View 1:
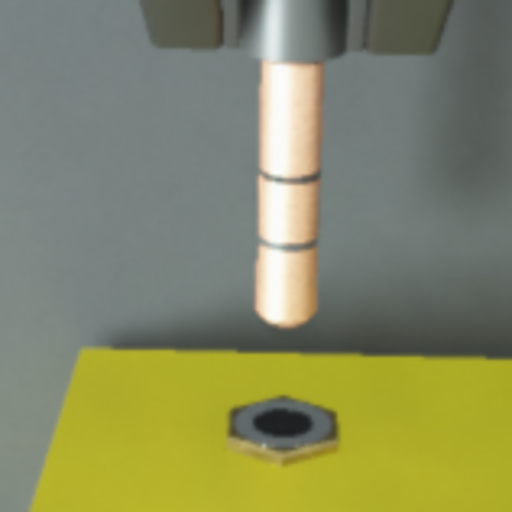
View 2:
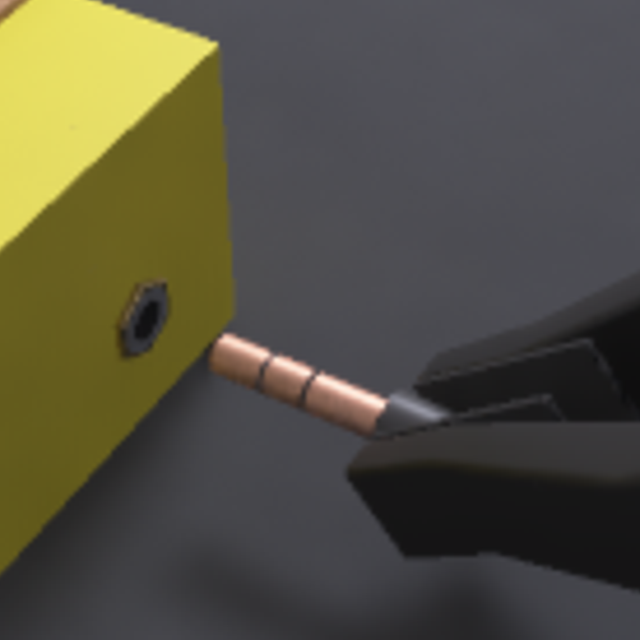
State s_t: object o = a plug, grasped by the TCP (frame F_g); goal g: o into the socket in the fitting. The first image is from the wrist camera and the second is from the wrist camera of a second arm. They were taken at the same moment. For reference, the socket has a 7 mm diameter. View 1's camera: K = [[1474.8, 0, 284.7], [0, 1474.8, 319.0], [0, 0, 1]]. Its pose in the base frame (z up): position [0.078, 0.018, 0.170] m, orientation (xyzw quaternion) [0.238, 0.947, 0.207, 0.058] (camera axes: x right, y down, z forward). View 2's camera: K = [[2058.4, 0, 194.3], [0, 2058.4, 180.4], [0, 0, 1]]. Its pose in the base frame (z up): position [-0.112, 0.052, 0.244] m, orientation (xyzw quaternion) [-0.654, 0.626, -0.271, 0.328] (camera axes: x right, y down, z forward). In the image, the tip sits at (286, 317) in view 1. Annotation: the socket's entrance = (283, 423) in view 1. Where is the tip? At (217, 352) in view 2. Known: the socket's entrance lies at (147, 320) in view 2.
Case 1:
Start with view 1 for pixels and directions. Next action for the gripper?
It's lined up and straight, so push it straight in.
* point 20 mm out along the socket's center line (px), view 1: (287, 260)
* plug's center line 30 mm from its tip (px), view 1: (293, 48)
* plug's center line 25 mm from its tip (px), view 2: (359, 412)
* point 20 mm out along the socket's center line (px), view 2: (255, 366)
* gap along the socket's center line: 13 mm
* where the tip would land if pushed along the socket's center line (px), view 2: (147, 322)
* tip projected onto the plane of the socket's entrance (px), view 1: (283, 422)
